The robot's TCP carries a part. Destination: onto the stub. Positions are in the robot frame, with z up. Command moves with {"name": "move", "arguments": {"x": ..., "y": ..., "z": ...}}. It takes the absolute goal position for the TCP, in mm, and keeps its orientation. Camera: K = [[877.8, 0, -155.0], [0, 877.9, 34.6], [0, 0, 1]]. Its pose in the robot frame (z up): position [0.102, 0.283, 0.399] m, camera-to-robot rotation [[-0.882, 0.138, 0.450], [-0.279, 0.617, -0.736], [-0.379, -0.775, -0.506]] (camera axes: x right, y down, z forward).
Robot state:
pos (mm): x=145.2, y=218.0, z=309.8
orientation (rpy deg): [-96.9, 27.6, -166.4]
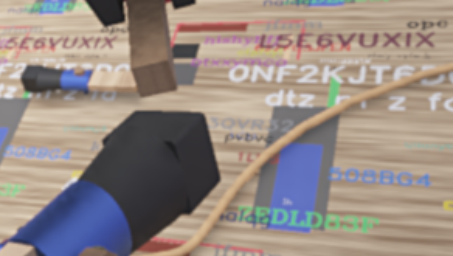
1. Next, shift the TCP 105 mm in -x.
{"name": "move", "arguments": {"x": 40.2, "y": 218.0, "z": 309.8}}

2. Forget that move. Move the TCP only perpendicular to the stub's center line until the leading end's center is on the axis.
{"name": "move", "arguments": {"x": 147.9, "y": 218.5, "z": 307.9}}
